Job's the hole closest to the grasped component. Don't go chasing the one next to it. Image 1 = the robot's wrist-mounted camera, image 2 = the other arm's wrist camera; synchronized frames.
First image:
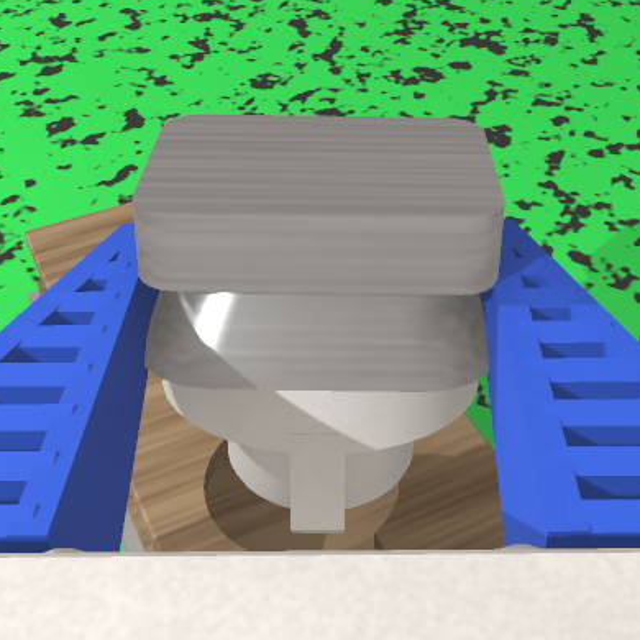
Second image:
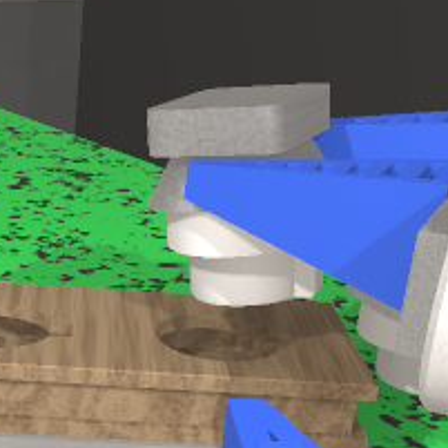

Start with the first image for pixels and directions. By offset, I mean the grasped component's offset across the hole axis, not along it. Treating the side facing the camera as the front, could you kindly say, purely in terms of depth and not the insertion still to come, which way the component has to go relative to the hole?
Toward the back

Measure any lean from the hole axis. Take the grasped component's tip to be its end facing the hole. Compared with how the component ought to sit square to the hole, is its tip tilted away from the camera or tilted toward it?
Toward it

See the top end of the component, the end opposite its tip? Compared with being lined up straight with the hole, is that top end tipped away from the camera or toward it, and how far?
Away from the camera, 10 degrees.

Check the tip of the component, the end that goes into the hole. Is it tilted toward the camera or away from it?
Toward the camera

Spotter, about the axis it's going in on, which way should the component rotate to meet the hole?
Counterclockwise

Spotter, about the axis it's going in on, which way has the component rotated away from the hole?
Clockwise

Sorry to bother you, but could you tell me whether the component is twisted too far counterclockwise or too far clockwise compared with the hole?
Clockwise

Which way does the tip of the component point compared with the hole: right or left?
Left

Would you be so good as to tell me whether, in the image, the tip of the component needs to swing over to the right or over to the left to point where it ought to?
It needs to swing 2° over to the right.

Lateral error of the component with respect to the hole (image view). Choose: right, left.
Right

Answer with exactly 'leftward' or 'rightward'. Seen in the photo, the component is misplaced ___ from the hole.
rightward
